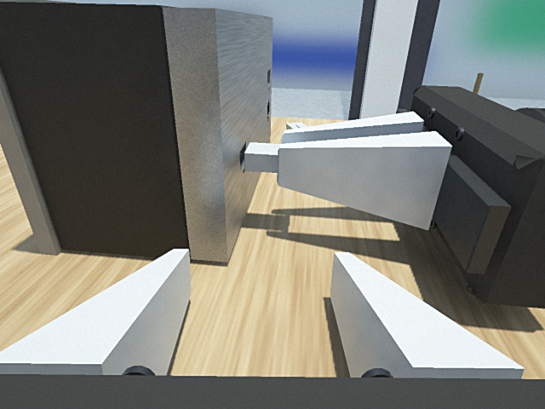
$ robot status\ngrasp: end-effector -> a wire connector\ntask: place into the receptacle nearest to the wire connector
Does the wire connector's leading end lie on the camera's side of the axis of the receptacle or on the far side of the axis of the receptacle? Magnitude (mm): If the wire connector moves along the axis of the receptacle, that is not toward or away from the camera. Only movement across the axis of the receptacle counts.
Can't tell exactly from this view: probably between 4.0 mm to the camera's side and 8.0 mm to the far side. A closer look or another angle would help.
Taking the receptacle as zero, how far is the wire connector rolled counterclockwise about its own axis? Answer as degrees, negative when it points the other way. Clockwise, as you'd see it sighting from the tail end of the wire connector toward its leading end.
0
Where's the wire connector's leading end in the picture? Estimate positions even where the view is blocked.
(247, 156)
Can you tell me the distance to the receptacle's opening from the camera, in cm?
15.9 cm
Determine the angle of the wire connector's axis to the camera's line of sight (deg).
80
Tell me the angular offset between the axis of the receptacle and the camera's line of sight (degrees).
80
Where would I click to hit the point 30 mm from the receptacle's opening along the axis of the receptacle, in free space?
(308, 159)
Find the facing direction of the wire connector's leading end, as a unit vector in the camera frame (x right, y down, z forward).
[-0.99, -0.07, 0.09]
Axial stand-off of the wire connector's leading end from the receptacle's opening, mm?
1.9 mm
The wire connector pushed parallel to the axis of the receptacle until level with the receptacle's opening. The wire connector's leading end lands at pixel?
(243, 156)
